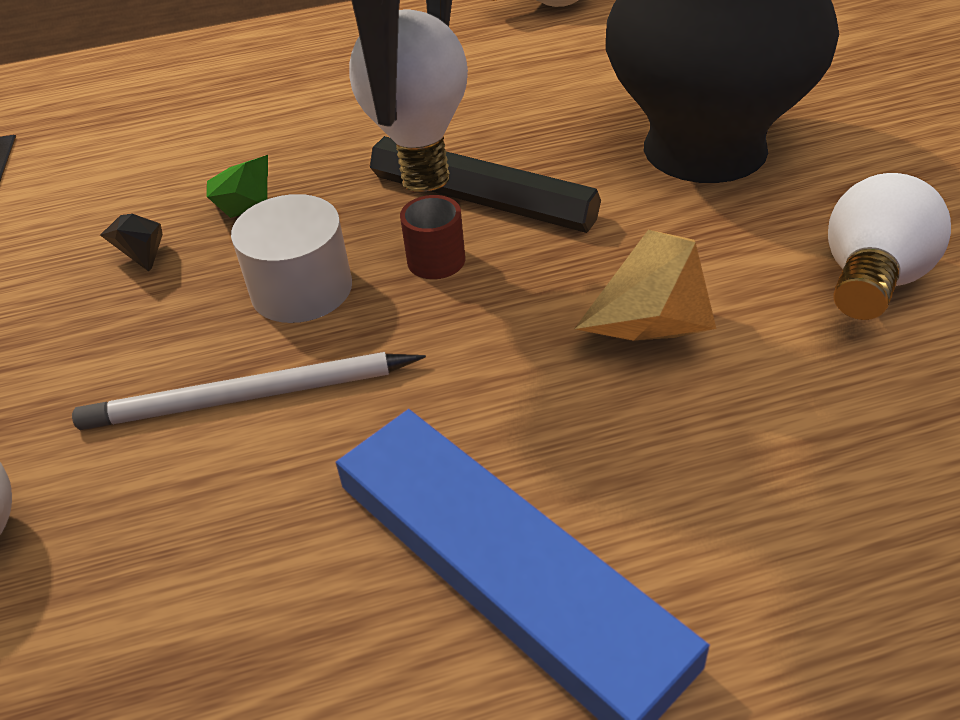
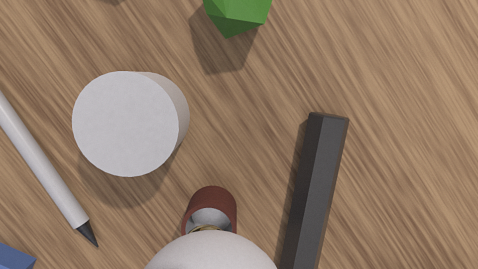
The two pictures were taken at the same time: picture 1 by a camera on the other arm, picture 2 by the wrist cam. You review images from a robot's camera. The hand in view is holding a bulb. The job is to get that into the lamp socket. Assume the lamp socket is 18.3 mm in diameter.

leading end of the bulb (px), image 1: (426, 181)
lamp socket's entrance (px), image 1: (430, 213)
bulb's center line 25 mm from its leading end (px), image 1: (415, 113)
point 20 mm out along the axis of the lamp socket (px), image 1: (424, 165)
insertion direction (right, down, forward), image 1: [0.06, 0.70, 0.71]
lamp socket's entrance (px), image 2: (208, 230)
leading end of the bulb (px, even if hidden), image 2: (206, 246)
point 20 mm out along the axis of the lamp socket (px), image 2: (204, 256)
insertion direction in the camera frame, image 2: [0.00, -0.17, 0.99]
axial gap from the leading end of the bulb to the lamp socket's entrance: 13.2 mm
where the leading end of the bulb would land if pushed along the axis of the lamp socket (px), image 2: (209, 229)
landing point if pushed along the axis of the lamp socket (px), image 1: (430, 212)
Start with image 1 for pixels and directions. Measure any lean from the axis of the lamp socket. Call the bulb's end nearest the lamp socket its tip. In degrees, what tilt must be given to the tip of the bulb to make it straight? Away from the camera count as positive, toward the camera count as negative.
+8°
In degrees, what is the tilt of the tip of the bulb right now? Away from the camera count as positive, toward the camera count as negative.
-8°
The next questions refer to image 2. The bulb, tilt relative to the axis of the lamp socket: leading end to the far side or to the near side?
far side
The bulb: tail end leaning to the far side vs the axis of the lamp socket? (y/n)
no
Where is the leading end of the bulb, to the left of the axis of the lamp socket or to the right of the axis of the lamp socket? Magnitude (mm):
0.2 mm right
